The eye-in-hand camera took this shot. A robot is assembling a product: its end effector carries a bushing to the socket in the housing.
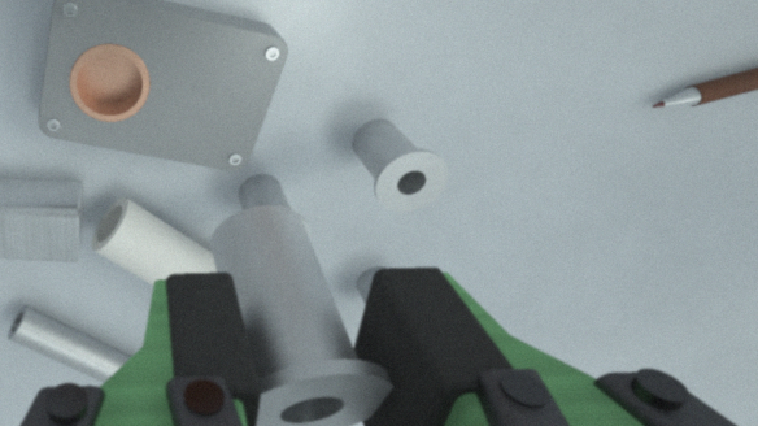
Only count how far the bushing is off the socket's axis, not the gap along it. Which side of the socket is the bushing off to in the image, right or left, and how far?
Right, 30.1 mm

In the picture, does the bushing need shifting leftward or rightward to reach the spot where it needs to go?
It needs shifting leftward.

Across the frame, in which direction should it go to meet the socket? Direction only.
left

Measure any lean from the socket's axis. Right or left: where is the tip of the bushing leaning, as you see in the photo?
left

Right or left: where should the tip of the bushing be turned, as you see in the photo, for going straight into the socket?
right

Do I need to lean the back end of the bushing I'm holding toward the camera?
Yes.
